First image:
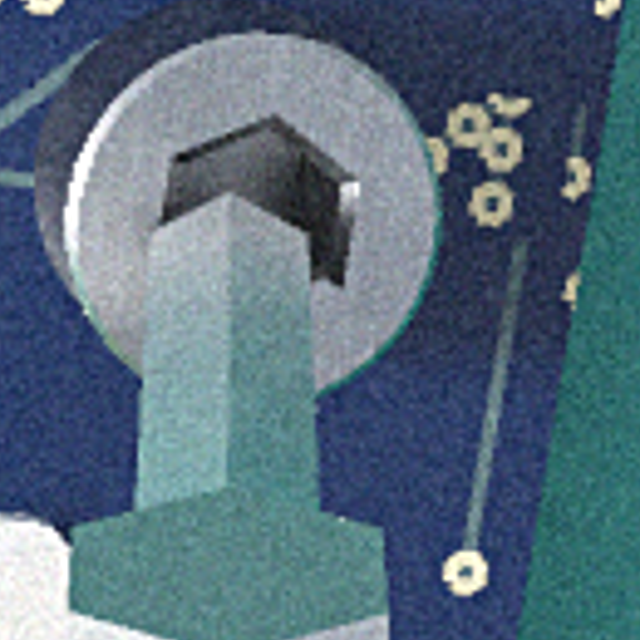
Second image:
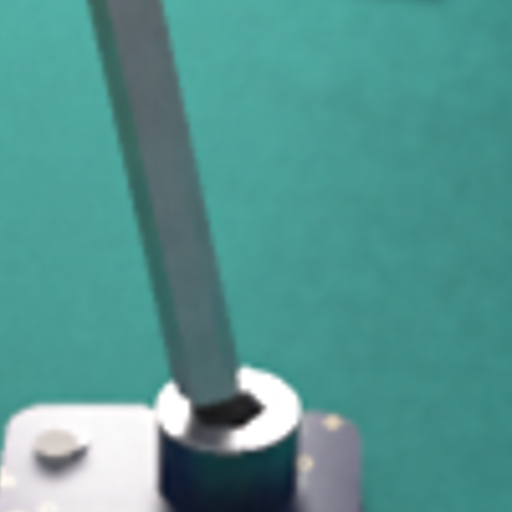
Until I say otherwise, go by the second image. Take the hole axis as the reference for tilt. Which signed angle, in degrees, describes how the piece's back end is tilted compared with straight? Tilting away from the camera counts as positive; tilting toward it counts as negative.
+9°
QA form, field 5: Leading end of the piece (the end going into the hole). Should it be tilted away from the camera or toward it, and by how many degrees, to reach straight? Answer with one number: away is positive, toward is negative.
9°
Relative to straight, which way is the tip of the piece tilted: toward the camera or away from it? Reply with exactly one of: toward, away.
toward
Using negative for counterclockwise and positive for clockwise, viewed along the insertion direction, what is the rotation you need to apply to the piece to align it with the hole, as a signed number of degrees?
+10°
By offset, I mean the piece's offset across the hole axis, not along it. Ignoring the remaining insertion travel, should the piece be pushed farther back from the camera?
No.
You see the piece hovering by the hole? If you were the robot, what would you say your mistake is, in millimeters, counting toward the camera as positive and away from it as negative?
-1 mm
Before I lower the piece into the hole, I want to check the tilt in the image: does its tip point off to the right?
Yes
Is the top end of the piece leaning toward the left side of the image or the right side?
Left side
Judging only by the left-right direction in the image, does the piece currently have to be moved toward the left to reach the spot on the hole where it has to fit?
No
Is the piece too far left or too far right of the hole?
left
